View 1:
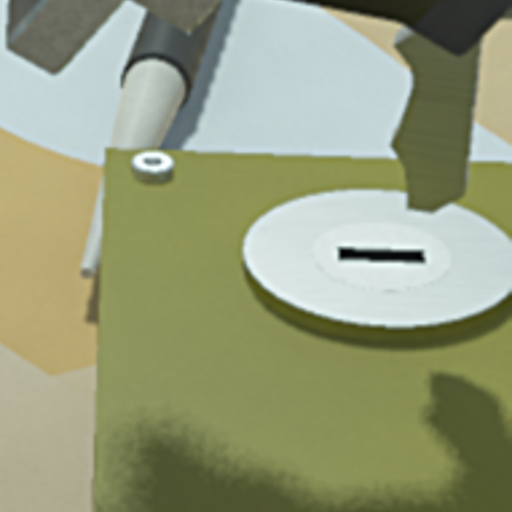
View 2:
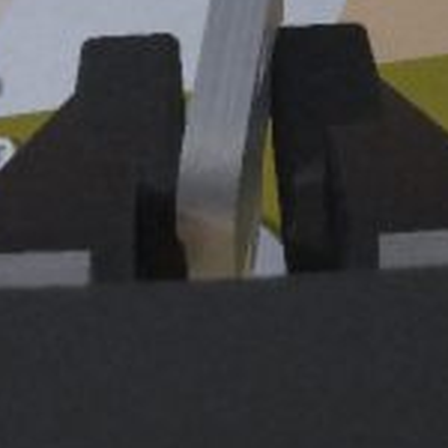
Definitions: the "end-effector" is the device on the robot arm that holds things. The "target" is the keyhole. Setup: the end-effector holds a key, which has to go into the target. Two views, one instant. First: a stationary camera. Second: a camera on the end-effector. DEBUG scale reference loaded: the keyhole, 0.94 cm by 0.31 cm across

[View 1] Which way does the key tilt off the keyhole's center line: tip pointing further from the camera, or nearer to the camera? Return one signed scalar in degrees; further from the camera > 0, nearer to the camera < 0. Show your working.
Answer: If it were straight, the key would be seen about 61° from end-on
It's seen about 50° from end-on
Its rear end leans 61 - 50 = 11° nearer to the camera, so its tip points further from the camera
Answer: +11
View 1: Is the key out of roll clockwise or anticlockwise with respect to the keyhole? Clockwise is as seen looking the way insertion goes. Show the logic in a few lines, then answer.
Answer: Across its tip, its midline runs from (408, 202) to (434, 206)
Matched to the keyhole, that would run from (408, 203) to (434, 204)
So it's rolled about 12° clockwise
Answer: Clockwise
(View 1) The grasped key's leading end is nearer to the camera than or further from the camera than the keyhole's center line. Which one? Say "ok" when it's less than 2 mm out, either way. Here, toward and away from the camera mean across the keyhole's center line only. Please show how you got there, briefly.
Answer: View 1: tip at (421, 204), keyhole at (381, 255)
View 2: tip at (242, 261), keyhole at (173, 326)
Let g be the gap along the axis, d the offset away from view 1's camera, and s the offset to the right in view 1
s ≈ 3.8 mm
In view 1 it looks 5.7 mm out along the axis: 0.87 g + 0.49 d = 5.7
In view 2 it looks -9.2 mm across the axis (down is positive): 0.63 d - 0.77 s = -9.2
Solving: g = 12.2 mm, d = -10.0 mm
Answer: Nearer
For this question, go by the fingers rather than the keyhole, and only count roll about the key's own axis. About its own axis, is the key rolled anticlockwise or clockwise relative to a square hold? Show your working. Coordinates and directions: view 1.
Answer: Across its tip, its midline runs from (408, 202) to (434, 206)
Square in the fingers, that would run from (408, 203) to (434, 204)
So it's rolled about 12° clockwise
Answer: Clockwise
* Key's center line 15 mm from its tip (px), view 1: (432, 91)
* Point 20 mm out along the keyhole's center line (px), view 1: (393, 91)
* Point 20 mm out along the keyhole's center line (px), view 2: (118, 279)
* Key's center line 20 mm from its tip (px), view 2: (240, 193)
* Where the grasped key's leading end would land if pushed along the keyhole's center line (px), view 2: (265, 291)
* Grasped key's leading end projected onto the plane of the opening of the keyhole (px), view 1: (413, 304)
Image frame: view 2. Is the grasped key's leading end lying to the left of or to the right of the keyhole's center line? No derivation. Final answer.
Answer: Right
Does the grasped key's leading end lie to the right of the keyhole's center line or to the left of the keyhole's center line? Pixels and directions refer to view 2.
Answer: Right
